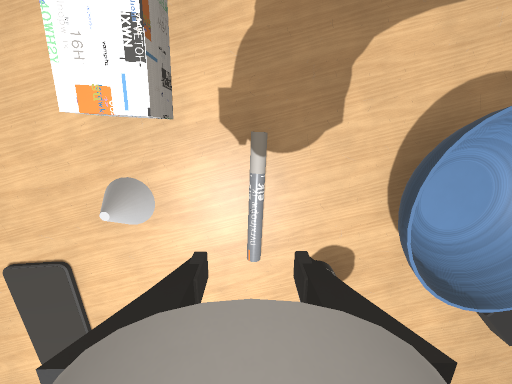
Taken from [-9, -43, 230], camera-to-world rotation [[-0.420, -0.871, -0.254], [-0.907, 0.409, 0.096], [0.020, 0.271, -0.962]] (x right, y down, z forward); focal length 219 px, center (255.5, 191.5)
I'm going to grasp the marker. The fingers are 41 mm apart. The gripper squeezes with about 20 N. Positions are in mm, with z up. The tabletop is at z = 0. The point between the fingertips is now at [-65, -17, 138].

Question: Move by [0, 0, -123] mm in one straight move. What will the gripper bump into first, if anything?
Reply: Nothing

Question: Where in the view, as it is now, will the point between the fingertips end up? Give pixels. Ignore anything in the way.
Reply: [251, 193]

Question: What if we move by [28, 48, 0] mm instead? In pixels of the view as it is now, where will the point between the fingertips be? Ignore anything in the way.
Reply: [133, 255]

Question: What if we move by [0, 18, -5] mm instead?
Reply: [218, 272]

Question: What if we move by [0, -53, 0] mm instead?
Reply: [356, 220]

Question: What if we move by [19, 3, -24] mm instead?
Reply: [232, 213]
